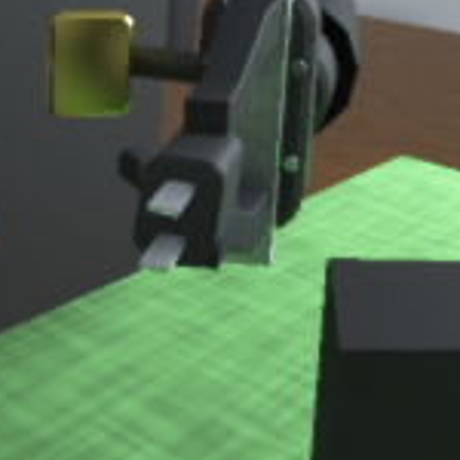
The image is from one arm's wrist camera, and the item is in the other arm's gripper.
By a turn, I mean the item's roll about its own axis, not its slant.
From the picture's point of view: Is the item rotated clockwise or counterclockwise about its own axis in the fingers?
Clockwise

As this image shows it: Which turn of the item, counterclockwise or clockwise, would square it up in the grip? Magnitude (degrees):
Counterclockwise, 5.1°

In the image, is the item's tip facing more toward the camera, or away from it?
Toward
